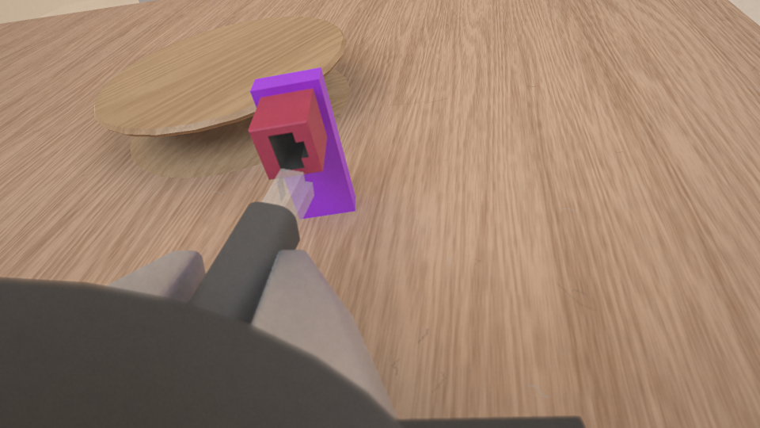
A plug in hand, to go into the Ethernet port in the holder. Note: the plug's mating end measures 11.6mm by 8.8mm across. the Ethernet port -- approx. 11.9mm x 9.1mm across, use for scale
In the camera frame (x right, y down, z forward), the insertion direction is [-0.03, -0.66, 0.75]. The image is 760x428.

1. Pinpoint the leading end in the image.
[295, 185]

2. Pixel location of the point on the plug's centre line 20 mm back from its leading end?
[267, 237]

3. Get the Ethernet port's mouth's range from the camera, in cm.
12.8 cm

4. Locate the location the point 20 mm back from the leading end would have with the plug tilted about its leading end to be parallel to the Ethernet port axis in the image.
[286, 233]

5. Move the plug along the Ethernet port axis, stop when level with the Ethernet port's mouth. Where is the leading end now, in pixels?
[296, 177]

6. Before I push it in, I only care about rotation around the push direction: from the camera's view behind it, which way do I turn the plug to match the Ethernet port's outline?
Counterclockwise

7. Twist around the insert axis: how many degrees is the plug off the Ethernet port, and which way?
11°, clockwise

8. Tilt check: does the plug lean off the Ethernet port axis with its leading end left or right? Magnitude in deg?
13° right

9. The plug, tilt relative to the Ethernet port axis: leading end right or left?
Right

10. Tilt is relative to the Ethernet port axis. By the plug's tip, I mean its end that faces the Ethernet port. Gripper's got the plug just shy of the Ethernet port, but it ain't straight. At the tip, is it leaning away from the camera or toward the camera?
Toward

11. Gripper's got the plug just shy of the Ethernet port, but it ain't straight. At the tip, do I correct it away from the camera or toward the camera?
Away

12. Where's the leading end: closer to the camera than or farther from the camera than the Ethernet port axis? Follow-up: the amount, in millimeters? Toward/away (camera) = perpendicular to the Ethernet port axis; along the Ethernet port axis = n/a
7.9 mm farther

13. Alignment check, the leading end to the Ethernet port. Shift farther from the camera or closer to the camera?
Closer
